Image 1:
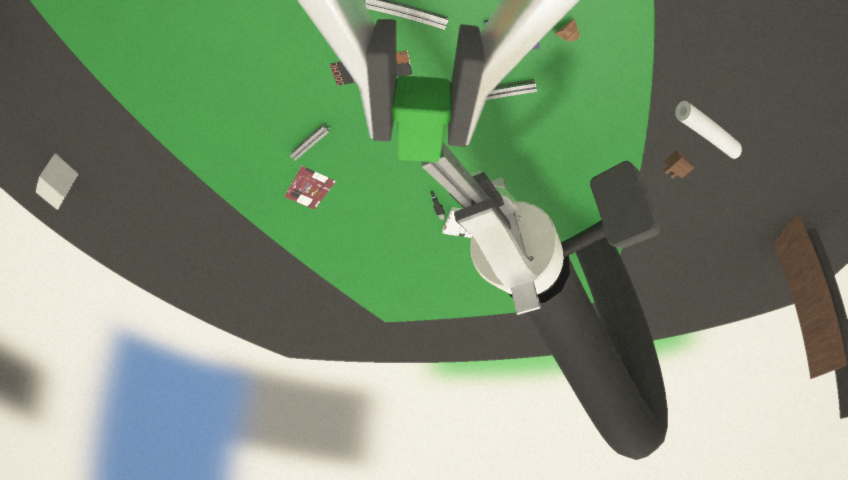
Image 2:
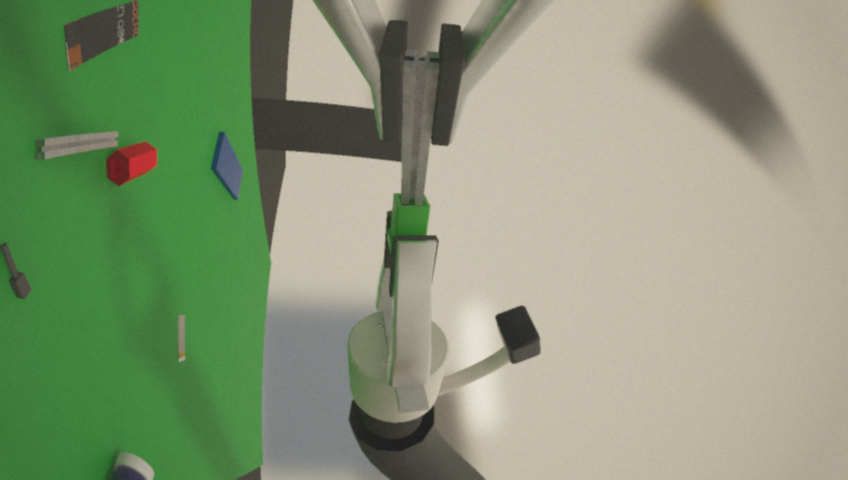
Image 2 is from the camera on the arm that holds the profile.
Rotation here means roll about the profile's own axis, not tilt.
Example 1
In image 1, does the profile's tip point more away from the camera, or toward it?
toward
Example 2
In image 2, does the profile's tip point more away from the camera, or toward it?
away
